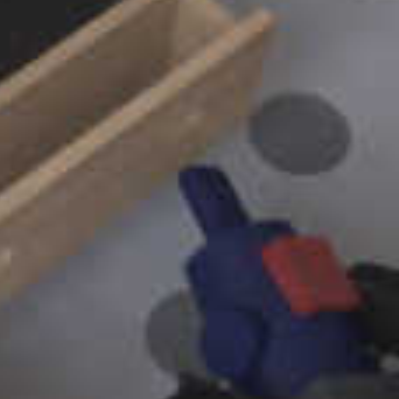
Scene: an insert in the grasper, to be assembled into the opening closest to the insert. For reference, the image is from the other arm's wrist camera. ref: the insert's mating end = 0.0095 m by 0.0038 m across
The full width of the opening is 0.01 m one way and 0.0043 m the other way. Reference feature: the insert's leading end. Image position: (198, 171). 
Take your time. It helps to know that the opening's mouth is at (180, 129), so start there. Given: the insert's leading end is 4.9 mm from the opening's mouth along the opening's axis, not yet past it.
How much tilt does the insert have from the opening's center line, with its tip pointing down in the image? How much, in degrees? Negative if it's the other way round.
-18.9

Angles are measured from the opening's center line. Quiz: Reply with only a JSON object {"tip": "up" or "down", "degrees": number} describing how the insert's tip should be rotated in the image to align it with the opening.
{"tip": "down", "degrees": 18.9}

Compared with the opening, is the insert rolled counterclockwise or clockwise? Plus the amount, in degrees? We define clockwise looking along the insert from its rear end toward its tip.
Clockwise, 31.9°

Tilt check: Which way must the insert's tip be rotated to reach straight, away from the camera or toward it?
The tip must be rotated 5.4° toward the camera.

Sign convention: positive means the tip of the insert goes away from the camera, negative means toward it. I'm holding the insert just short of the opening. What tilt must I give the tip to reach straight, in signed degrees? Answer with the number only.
-5.4

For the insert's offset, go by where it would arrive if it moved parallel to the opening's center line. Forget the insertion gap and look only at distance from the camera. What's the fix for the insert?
Move it toward the camera.

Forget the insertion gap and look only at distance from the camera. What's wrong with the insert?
Too far from the camera.

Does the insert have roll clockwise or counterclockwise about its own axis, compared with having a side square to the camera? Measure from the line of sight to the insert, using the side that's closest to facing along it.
Counterclockwise

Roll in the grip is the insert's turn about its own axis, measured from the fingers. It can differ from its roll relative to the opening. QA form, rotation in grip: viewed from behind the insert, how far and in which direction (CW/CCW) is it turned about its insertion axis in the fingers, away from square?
25.2° CW

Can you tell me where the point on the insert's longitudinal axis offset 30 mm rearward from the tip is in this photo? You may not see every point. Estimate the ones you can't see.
(287, 343)

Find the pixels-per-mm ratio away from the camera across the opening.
2.5

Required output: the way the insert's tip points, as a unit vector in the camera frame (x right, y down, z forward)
[-0.38, -0.86, 0.34]

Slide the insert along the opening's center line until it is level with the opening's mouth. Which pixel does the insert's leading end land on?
(175, 151)

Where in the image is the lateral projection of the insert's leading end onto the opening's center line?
(203, 150)
